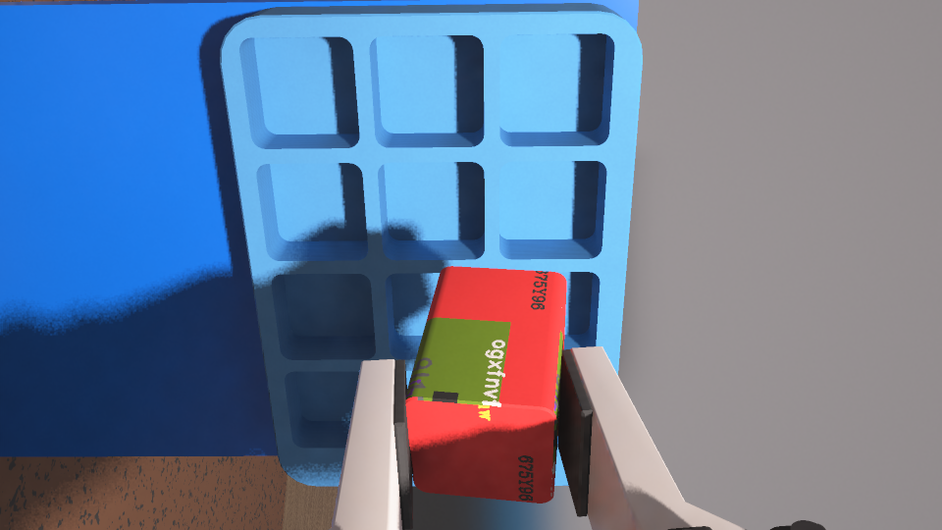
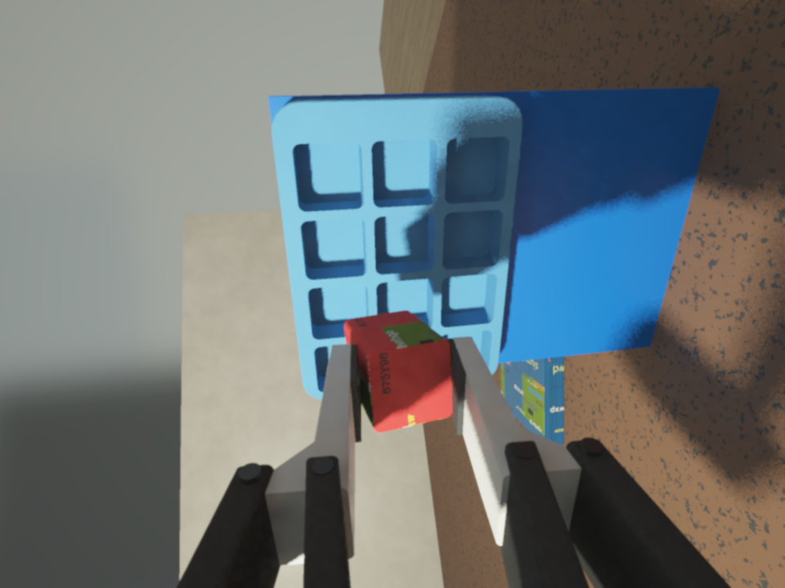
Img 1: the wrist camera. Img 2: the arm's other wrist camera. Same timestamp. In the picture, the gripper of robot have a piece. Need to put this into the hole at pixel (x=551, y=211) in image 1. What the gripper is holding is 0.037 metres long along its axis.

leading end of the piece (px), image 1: (503, 316)
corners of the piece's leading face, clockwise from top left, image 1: (439, 264), (567, 271), (563, 364), (446, 356)
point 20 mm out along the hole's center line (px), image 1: (558, 241)
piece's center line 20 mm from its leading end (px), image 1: (492, 383)
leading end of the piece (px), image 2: (380, 347)
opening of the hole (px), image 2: (339, 312)
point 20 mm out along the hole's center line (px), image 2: (341, 334)
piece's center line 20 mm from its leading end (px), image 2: (395, 366)
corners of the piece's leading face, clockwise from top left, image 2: (343, 319), (411, 308), (415, 373), (350, 385)
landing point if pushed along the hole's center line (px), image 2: (368, 296)
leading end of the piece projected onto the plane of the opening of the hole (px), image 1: (499, 236)
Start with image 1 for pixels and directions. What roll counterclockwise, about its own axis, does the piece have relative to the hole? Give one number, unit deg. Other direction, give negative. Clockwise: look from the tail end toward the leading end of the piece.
1
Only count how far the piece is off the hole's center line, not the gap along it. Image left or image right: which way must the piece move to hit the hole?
Image right
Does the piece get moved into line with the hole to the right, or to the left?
right
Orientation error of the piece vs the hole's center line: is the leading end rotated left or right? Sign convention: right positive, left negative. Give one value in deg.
9
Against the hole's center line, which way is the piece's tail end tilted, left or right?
left
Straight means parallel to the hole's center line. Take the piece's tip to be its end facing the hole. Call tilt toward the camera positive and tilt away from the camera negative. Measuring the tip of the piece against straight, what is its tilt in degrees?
+12°
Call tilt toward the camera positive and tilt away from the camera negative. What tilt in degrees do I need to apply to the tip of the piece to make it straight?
-12°
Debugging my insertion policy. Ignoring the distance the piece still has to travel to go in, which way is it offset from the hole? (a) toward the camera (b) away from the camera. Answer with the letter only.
b
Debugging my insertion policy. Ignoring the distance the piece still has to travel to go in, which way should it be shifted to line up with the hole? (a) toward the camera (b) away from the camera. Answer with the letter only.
a
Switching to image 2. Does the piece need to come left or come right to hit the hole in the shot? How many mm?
Left, 15 mm
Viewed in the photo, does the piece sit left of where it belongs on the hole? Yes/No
No
